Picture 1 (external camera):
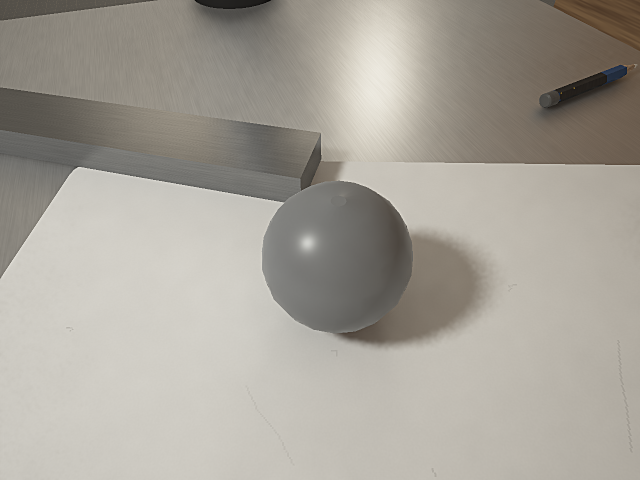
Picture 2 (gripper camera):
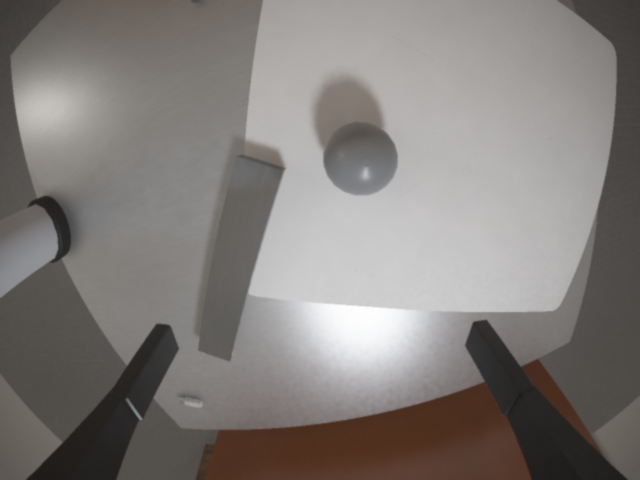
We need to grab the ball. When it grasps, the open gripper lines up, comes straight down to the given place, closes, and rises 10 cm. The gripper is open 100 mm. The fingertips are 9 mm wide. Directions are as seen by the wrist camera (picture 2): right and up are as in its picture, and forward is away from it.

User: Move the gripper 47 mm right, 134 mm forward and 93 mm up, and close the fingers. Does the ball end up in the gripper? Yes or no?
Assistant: Yes

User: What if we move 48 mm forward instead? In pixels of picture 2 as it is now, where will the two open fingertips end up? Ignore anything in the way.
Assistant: (220, 306) and (421, 304)

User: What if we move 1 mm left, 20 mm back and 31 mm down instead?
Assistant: (161, 440) and (475, 439)

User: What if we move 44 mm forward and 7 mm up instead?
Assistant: (217, 295) and (425, 292)

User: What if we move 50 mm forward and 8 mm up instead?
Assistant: (221, 289) and (421, 287)
